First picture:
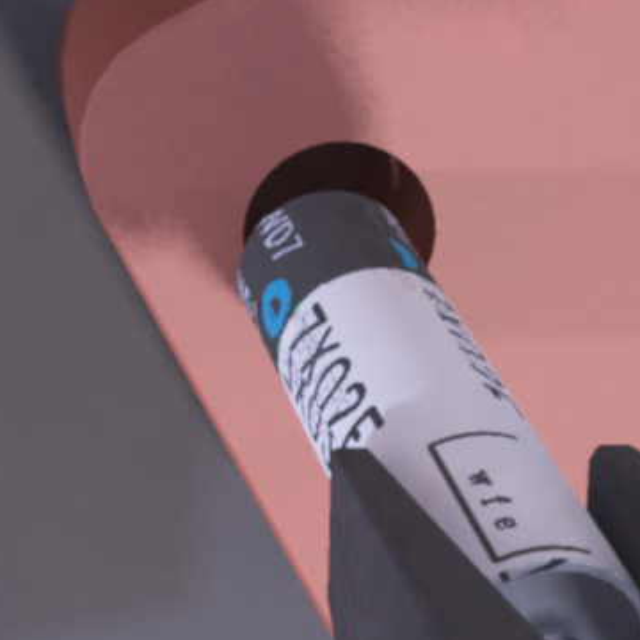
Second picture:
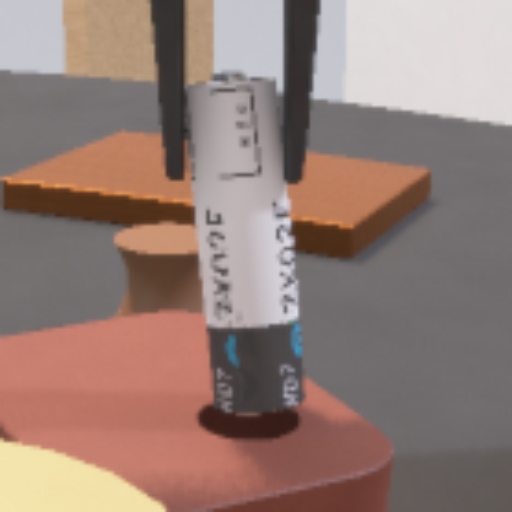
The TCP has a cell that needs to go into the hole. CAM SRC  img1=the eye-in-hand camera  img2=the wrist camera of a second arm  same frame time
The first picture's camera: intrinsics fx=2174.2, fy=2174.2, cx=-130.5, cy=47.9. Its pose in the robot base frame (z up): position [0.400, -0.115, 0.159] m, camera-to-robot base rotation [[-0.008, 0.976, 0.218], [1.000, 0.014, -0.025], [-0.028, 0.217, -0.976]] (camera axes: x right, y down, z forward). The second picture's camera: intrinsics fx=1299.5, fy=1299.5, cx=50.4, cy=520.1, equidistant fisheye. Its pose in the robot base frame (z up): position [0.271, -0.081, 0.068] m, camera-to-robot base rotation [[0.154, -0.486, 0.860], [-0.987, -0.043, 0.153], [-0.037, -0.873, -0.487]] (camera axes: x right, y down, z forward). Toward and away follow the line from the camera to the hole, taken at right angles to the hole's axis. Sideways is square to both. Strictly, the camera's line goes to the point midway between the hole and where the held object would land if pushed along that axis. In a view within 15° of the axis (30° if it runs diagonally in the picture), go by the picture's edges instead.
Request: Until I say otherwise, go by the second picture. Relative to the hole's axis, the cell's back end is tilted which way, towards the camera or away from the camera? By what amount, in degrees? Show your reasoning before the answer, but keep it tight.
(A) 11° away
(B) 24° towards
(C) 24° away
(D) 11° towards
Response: If it were straight, the cell would be seen about 66° from end-on
It's seen about 77° from end-on
Its back end leans 77 - 66 = 11° away from the camera, so its leading end points towards the camera
Final answer: A
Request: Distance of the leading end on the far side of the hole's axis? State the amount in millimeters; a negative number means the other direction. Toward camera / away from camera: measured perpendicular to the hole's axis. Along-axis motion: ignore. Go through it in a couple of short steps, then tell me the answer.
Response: The second picture: leading end at (259, 403), hole at (248, 418)
The first picture: leading end at (321, 265), hole at (339, 233)
Let g be the gap along the axis, d the offset away from the second picture's camera, and s the offset to the right in the second picture
s ≈ 1.6 mm
In the second picture it looks 2.4 mm out along the axis: 0.91 g + 0.42 d = 2.4
In the first picture it looks 1.5 mm out along the axis: 0.35 g + 0.79 d - 0.51 s = 1.5
Solving: g = 1.6 mm, d = 2.2 mm
Final answer: 2.2
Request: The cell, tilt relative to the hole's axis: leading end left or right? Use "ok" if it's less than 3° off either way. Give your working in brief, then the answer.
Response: Leading end at (259, 403)
50 mm back along its center line: (228, 81)
If it were straight, that would be at (266, 84)
The difference has a component of 39.4 px left
At about 6.85 px/mm, that's 39.4 / 6.85 = 5.8 mm
Its back end leans asin(5.8 / 50) = 7° that way, so its leading end points right
Final answer: right
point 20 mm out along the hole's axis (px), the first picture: (388, 314)
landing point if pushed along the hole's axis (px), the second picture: (259, 412)
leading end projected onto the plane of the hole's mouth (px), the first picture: (318, 259)
